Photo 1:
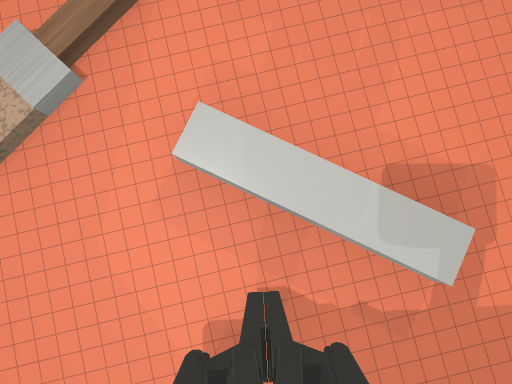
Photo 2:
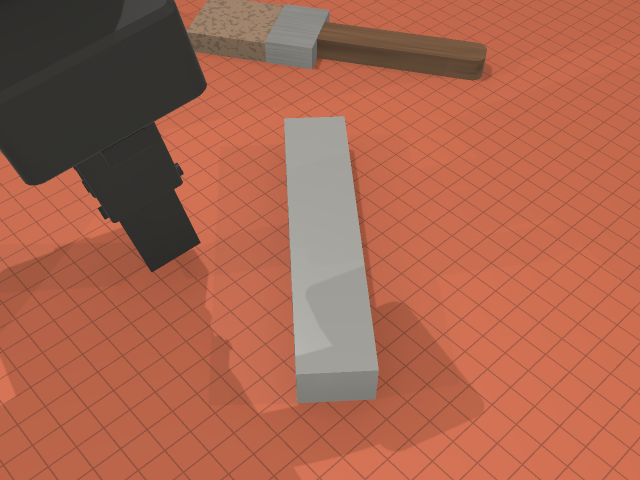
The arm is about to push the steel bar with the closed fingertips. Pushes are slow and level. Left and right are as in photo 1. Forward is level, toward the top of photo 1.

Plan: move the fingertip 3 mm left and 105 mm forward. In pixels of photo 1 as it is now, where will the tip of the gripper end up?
(258, 96)

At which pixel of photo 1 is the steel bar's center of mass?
(317, 192)

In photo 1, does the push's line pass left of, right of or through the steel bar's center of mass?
Left of it

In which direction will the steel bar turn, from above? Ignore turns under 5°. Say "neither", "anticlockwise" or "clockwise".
clockwise

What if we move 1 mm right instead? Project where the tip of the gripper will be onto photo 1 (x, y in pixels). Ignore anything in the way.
(265, 315)

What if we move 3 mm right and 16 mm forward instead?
(269, 278)
